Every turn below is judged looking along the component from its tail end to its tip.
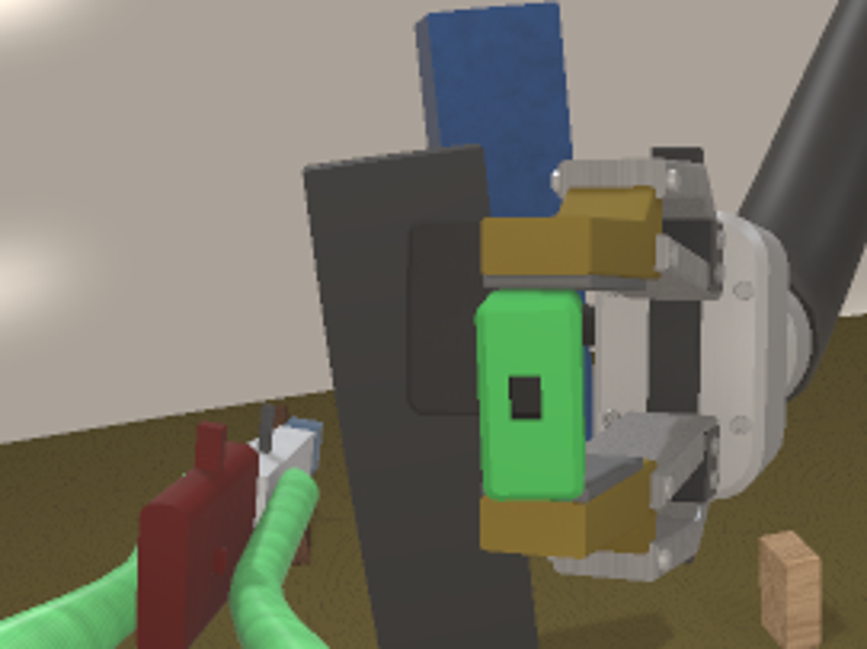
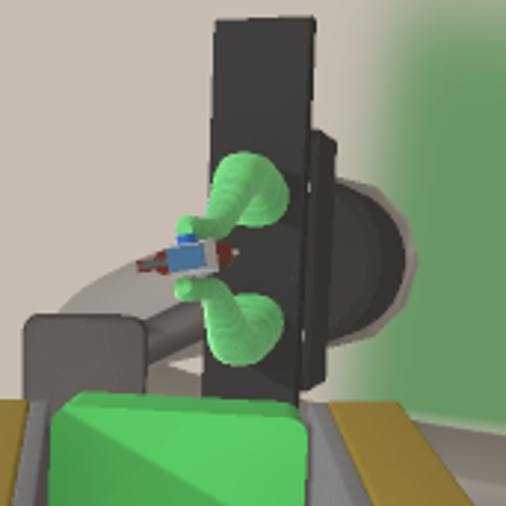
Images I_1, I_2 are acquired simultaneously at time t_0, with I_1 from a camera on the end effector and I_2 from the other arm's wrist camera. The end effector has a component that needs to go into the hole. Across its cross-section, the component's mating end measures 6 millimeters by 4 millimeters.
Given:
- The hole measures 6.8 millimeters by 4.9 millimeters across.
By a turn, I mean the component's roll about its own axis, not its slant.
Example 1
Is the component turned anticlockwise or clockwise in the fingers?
clockwise
